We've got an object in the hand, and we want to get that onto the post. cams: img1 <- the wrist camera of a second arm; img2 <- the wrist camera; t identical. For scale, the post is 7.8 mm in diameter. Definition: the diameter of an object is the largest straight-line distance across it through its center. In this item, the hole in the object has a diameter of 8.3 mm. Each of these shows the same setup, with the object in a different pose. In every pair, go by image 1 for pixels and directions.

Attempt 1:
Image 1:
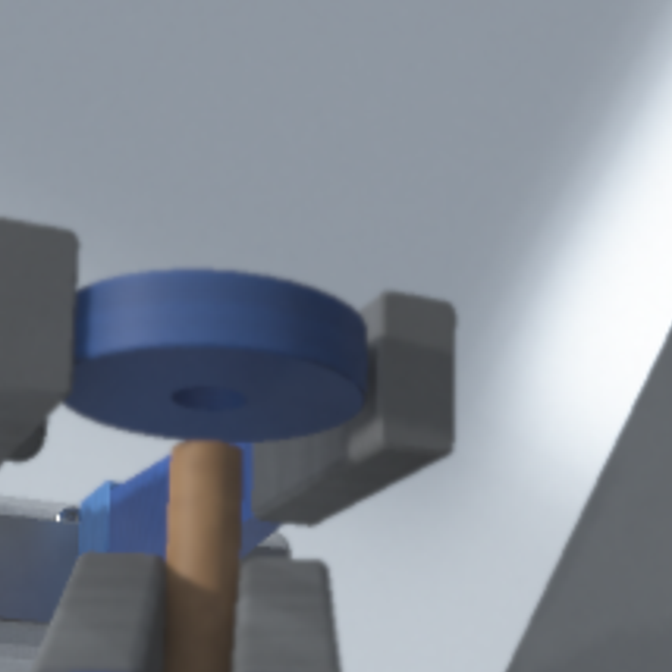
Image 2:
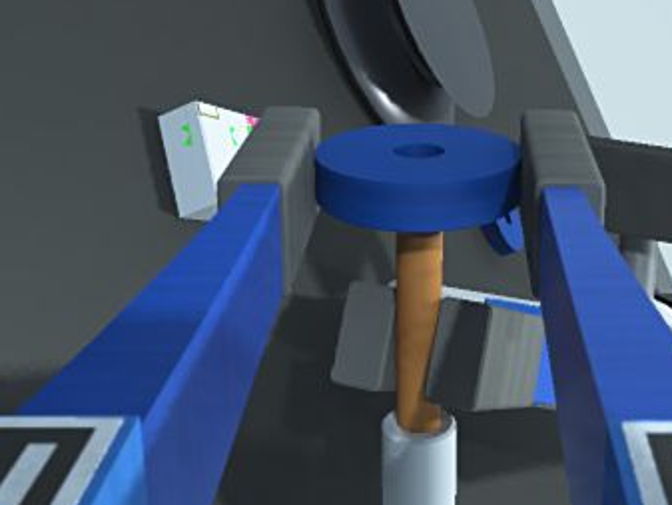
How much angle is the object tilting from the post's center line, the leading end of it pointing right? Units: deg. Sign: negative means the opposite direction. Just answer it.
0

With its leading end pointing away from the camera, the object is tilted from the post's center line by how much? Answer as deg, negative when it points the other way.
0

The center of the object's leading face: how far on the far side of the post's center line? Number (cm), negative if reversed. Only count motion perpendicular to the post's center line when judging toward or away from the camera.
0.00
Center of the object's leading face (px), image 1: x=209, y=399
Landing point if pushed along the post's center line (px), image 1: x=207, y=451
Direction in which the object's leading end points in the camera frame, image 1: [-0.03, 0.99, -0.14]

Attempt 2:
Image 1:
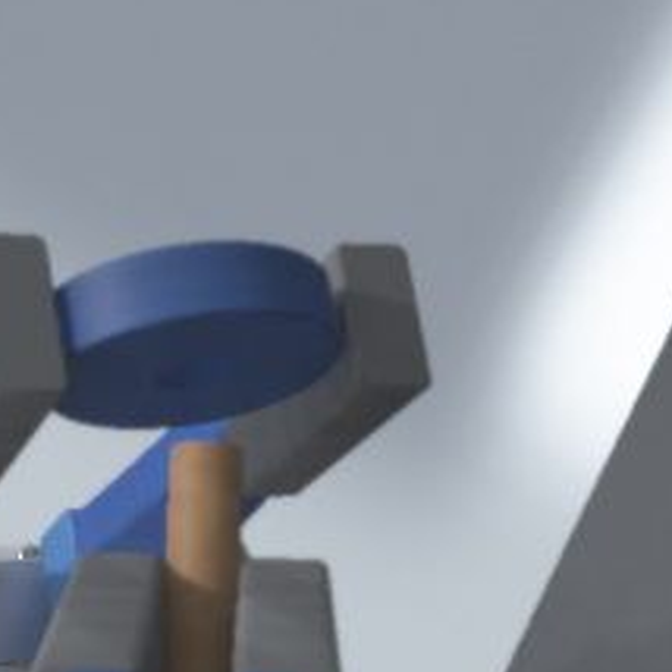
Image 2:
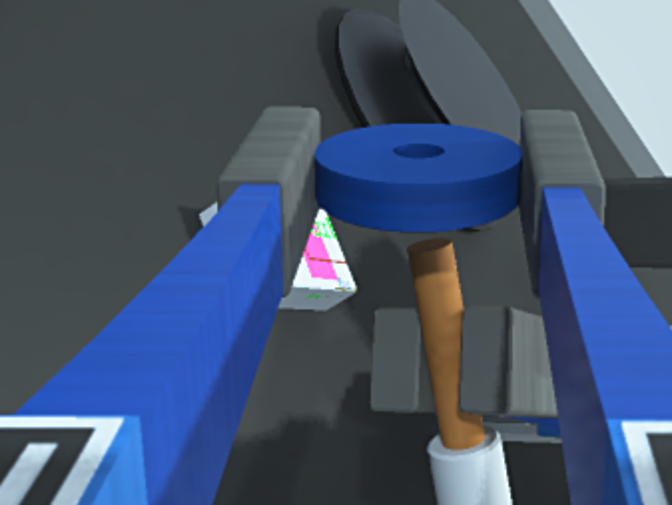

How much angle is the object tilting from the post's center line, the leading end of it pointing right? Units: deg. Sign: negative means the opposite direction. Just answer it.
12

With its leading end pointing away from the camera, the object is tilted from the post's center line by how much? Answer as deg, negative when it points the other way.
-2

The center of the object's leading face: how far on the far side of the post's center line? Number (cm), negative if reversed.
0.48
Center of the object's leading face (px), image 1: x=192, y=376
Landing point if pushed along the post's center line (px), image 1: x=189, y=462
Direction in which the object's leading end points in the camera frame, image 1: [0.18, 0.97, -0.17]

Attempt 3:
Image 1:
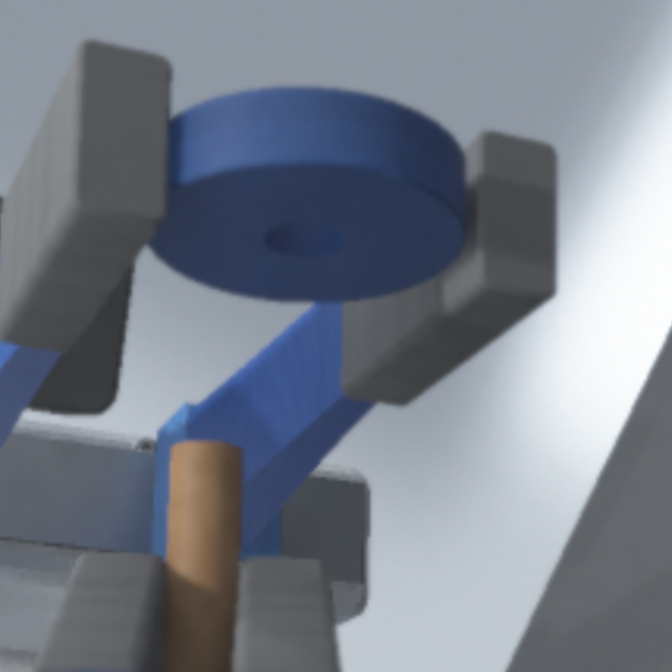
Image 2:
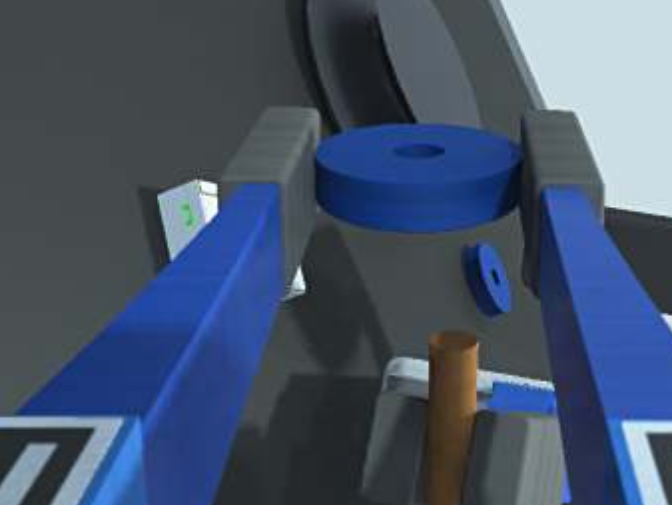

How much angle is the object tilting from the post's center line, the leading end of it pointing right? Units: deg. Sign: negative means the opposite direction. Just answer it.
0

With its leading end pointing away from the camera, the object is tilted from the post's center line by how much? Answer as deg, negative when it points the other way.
-2

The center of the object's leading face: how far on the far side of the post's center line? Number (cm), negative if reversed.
-0.81
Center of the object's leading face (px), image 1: x=303, y=240
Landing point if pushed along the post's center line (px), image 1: x=298, y=431
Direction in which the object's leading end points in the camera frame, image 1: [-0.03, 0.98, -0.18]

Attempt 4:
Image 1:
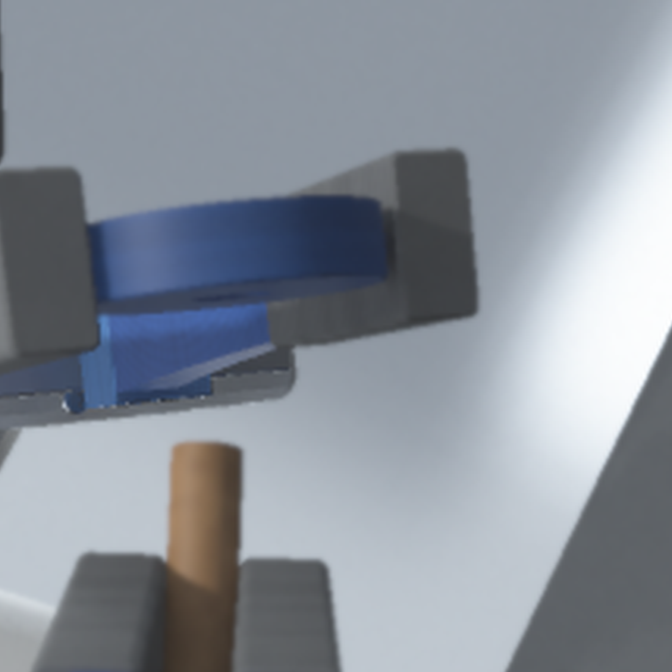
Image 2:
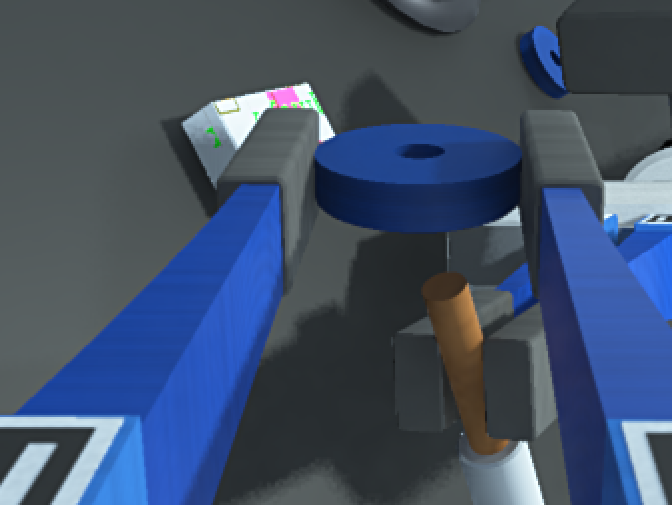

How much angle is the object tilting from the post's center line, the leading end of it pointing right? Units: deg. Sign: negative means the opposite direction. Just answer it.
9

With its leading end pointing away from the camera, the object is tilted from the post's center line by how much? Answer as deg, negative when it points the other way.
17

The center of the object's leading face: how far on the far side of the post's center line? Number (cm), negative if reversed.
-0.41
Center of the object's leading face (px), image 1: x=230, y=297
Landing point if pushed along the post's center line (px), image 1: x=225, y=440
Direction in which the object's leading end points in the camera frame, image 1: [0.11, 0.98, 0.16]

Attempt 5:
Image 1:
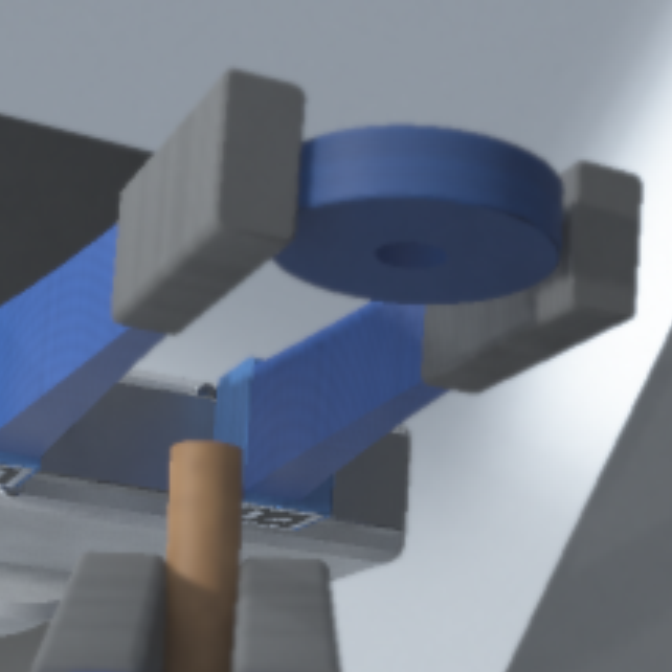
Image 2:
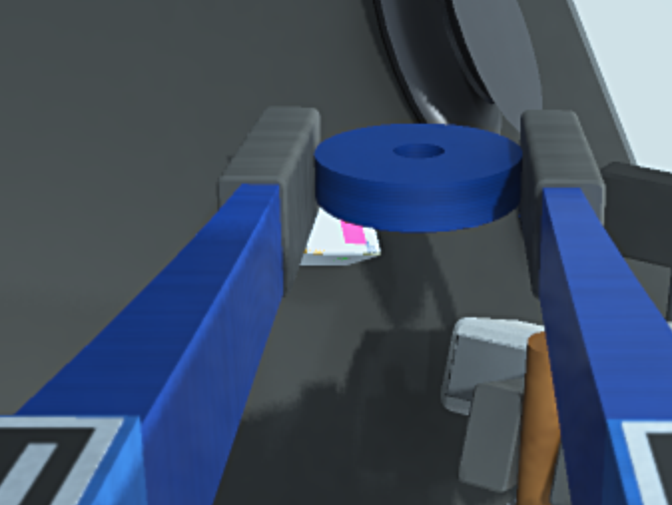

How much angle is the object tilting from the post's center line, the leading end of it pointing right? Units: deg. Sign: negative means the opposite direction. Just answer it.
-3

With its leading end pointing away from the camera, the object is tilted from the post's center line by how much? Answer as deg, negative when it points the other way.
2

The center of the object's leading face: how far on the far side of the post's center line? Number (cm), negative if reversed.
0.80
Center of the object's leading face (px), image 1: x=411, y=255
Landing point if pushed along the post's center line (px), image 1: x=407, y=476
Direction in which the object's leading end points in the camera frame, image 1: [-0.07, 0.99, -0.11]

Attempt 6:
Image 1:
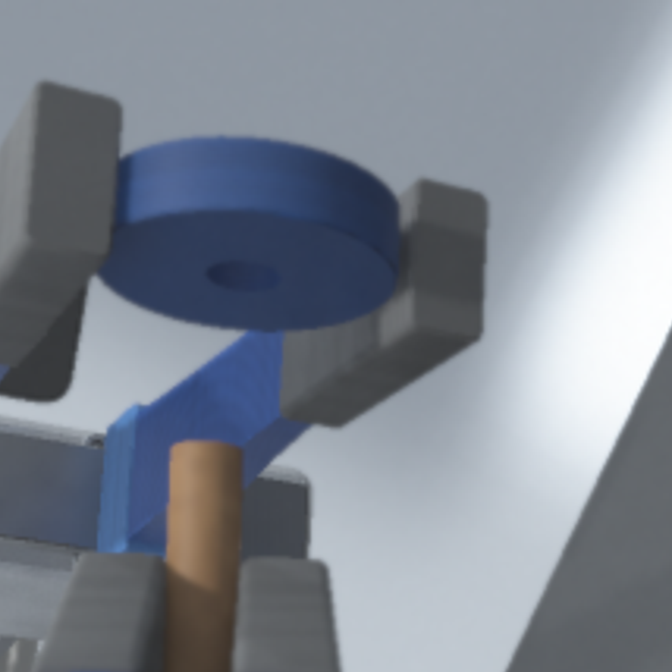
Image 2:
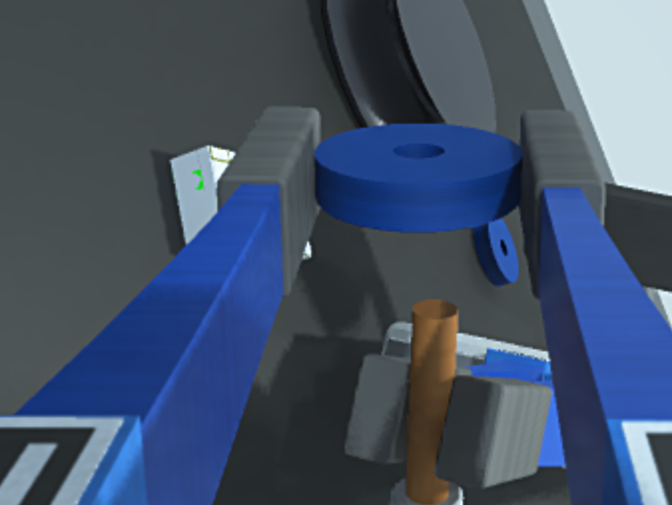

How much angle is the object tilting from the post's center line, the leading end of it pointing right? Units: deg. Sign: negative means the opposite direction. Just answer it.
-2

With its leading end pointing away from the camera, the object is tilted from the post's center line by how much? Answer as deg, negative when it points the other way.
-1

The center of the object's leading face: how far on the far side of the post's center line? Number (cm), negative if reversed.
0.13
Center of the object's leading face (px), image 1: x=244, y=276
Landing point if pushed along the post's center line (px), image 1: x=238, y=455
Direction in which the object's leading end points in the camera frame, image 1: [-0.06, 0.99, -0.16]
